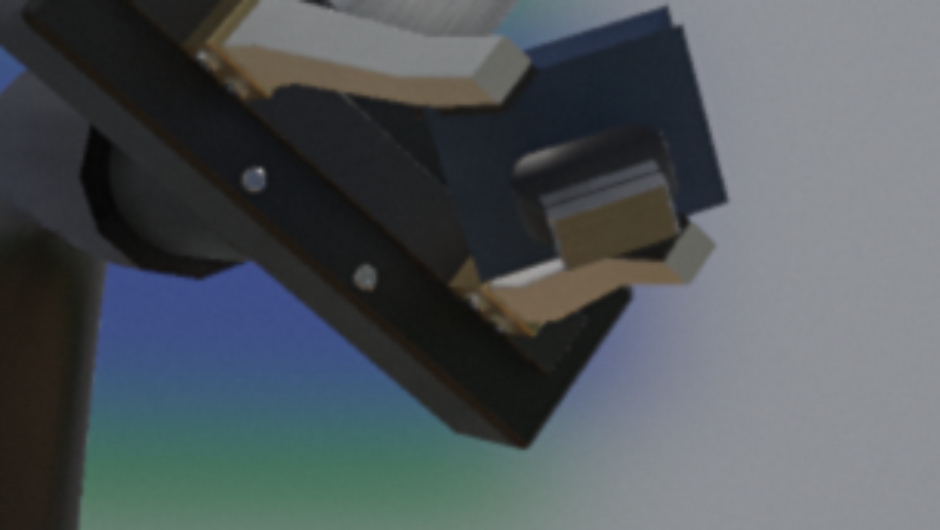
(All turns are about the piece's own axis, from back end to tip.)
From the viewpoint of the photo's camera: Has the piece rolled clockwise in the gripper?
Yes
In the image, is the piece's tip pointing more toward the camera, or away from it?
Toward
